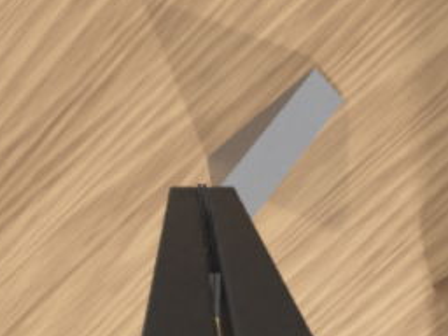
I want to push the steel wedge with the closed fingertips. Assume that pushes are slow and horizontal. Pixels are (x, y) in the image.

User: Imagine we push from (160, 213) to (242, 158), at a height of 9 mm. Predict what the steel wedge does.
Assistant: It slides along with almost no turn.
